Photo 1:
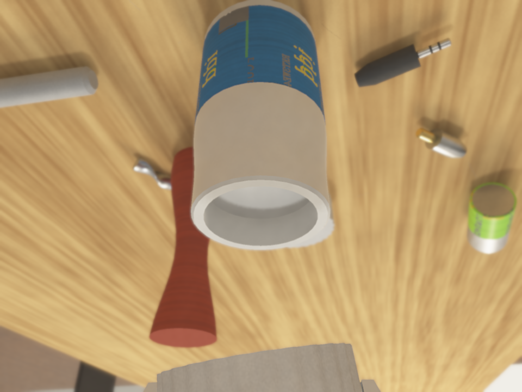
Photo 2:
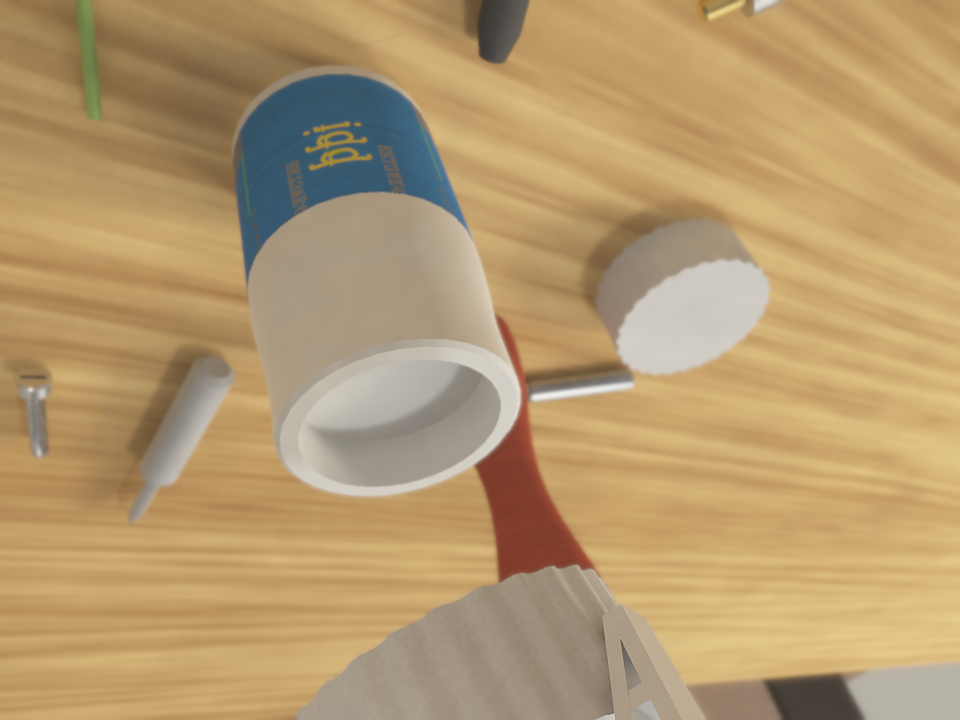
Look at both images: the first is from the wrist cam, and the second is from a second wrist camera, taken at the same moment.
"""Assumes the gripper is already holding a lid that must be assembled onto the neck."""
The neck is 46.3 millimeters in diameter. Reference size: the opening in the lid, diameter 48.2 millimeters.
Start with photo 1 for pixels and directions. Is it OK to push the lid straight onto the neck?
Not yet. Swing the lid's tail end 8° left and 9° towards the camera, pivoting on its leading end. Move the lid 2 mm right. Then guide it straight on.
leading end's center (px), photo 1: x=255, y=361
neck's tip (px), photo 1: x=260, y=219
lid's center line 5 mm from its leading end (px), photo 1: x=258, y=380
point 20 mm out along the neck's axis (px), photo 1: x=261, y=275
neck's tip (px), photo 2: x=402, y=428
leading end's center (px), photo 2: x=453, y=672
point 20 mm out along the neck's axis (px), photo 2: x=426, y=521
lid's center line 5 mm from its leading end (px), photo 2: x=468, y=703
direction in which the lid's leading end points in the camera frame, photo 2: [-0.46, -0.68, 0.57]
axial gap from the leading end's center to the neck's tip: 45 mm
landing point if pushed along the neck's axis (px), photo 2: x=395, y=432
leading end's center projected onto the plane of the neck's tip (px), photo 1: x=255, y=218
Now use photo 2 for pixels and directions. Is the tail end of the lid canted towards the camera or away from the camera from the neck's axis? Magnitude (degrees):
away, 1°
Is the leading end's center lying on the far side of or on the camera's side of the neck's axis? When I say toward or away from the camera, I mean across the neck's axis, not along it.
far side
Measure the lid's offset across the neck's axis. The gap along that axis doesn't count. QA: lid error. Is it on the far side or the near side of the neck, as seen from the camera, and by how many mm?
Far side, 1 mm
